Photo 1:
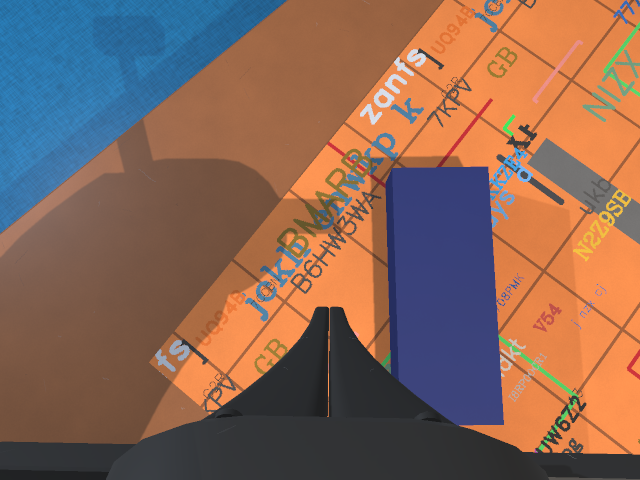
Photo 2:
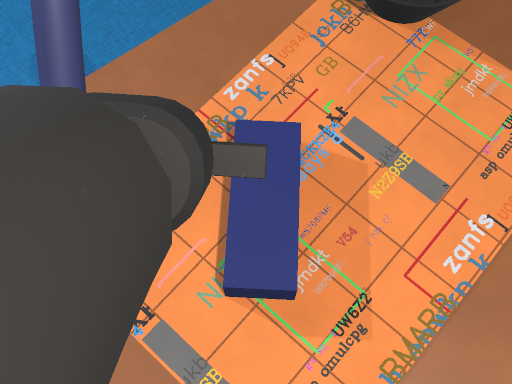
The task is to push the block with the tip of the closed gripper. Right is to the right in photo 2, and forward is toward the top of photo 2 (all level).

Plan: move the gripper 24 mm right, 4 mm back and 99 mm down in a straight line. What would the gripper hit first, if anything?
Nothing
